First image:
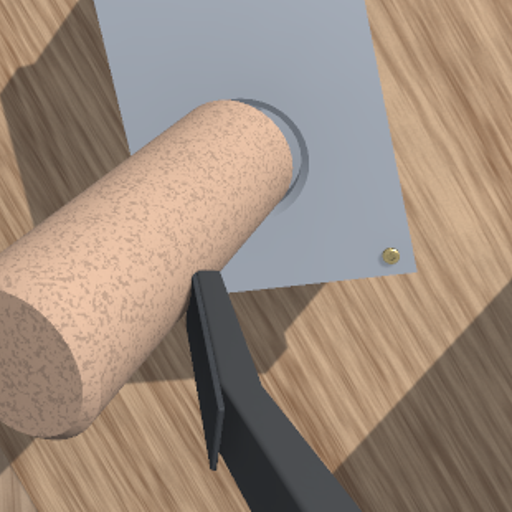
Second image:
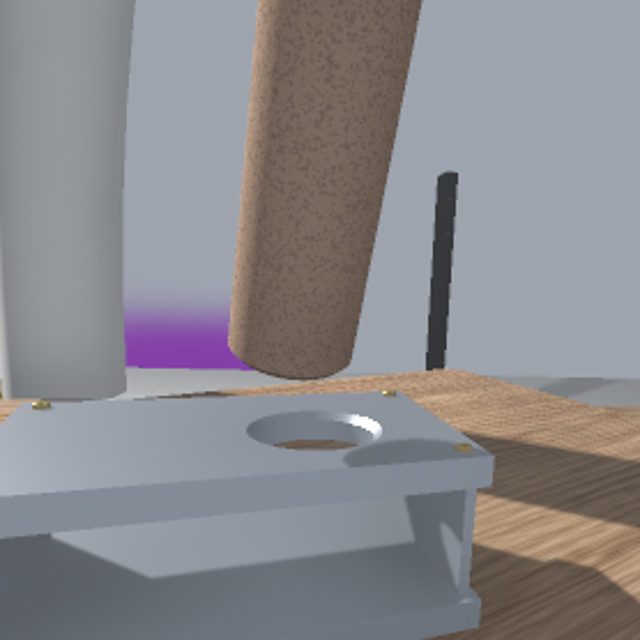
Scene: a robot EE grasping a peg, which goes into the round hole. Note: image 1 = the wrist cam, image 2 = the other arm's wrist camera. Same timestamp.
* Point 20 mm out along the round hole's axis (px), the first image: (234, 182)
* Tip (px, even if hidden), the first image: (234, 156)
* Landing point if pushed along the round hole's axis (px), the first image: (241, 137)
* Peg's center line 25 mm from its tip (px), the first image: (191, 196)
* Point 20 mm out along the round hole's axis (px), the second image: (317, 352)
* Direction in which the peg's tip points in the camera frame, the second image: [-0.23, 0.86, 0.45]
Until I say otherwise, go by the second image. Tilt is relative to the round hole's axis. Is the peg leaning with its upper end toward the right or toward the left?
Its upper end is leaning toward the right.
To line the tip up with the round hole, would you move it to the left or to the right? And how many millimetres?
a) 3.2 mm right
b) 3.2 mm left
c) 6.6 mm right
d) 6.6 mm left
c
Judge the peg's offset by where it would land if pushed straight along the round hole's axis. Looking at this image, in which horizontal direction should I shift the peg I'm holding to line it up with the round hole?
To the right.
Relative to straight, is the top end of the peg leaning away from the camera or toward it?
It leans 16 degrees toward the camera.
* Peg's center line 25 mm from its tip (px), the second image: (304, 258)
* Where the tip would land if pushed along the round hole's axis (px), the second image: (289, 428)
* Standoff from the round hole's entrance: 19.4 mm
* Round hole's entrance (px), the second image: (316, 428)
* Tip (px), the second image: (290, 354)
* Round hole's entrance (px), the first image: (241, 161)
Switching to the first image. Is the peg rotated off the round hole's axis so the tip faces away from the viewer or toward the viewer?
Toward
